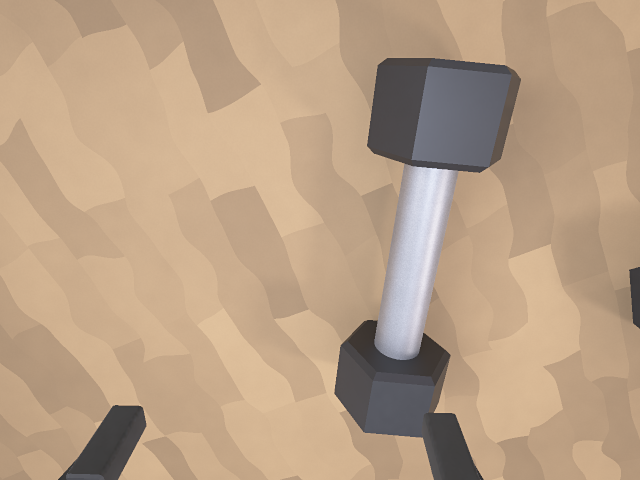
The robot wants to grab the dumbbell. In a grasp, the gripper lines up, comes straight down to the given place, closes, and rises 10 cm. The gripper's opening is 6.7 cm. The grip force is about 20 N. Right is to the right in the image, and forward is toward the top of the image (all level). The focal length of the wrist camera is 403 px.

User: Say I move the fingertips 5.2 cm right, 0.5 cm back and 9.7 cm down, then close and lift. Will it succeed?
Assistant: No

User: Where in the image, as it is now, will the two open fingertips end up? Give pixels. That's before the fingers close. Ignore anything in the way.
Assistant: [345, 265] and [489, 268]
